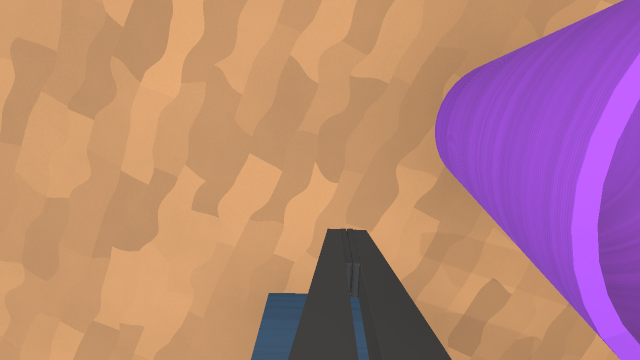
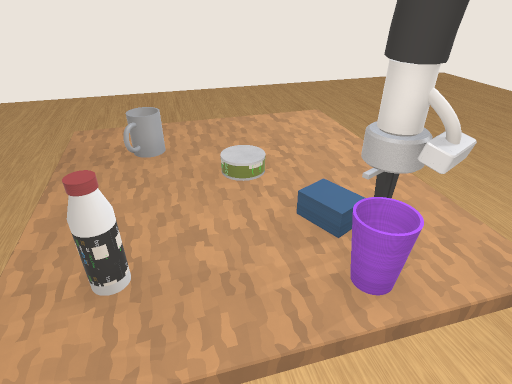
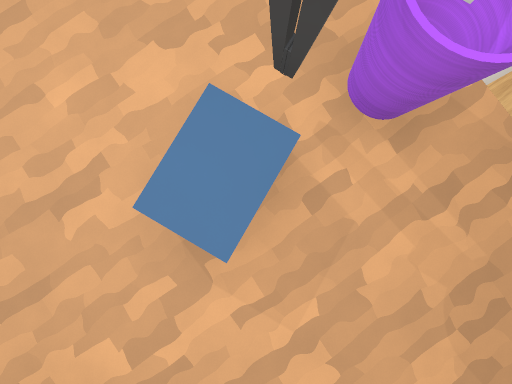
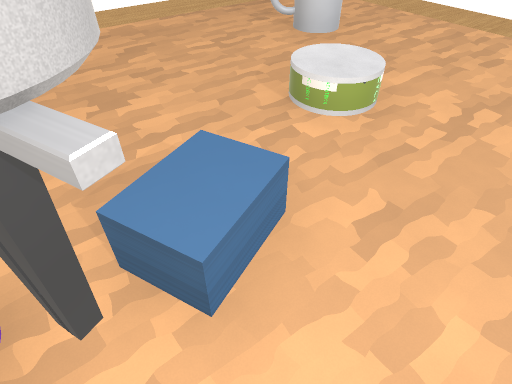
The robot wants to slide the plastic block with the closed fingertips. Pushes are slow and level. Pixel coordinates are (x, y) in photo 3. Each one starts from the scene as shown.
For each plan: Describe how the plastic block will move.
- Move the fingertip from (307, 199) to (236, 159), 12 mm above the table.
It slides, and turns counterclockwise by about 25° (seen from above).
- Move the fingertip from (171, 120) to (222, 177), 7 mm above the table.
It slides along with almost no turn.
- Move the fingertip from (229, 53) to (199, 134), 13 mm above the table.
It slides, and turns counterclockwise by about 15° (seen from above).
